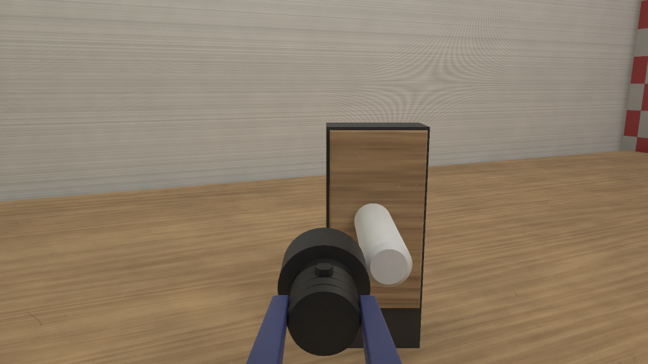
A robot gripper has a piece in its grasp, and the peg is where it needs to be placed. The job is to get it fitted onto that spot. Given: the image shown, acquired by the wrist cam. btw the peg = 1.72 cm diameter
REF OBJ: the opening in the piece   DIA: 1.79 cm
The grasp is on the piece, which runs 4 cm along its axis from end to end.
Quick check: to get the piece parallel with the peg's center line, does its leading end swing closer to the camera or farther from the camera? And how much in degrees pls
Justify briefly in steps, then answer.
Leading end at [324, 266]
30 mm back along its center line: [324, 307]
If it were straight, that would be at [324, 307]
The difference has a component of 0.0 px farther from the camera
At about 3.24 px/mm, that's 0.0 / 3.24 = 0.0 mm
Its rear end leans asin(0.0 / 30) = 0° that way
=> 0 degrees
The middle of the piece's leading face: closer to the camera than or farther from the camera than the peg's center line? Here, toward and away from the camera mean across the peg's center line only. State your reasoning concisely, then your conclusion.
Leading end at [324, 266], peg at [388, 266]
Gap along the axis ≈ 1.6 mm
Pushed straight on, it lands at [324, 265]
Its miss has a component of 12.6 px closer to the camera
Scale that way ≈ 2.67 px/mm
Offset = 12.6 / 2.67 = 4.7 mm
=> closer
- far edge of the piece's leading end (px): [331, 304]
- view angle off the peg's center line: 24 degrees
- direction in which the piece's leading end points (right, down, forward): [0.00, -0.21, 0.98]
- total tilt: 0 degrees
